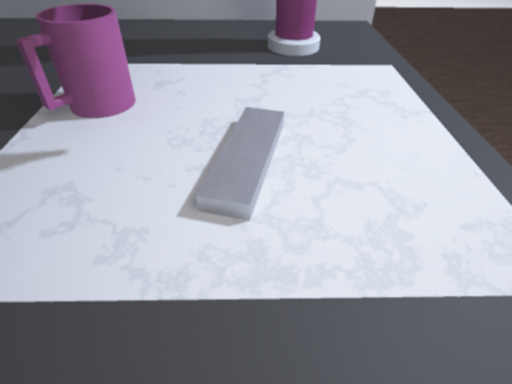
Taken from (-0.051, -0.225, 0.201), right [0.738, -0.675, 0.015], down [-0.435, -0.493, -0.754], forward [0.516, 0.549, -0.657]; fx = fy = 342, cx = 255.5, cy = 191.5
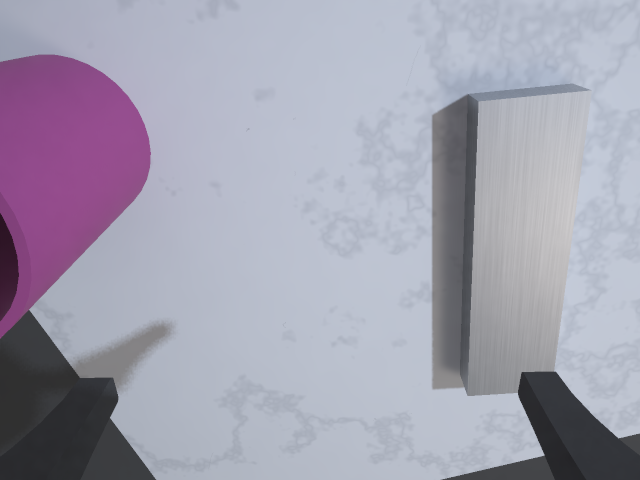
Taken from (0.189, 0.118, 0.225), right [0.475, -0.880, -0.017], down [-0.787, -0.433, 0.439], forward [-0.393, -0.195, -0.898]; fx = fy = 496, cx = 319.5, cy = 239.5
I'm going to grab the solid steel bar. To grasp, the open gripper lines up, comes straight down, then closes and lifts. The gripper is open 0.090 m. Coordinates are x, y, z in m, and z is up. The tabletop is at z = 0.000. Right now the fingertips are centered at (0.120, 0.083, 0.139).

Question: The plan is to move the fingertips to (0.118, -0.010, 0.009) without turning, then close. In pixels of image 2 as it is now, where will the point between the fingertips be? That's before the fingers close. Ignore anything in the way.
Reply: (486, 273)

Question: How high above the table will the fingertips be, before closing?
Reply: 0.009 m

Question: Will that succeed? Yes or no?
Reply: Yes
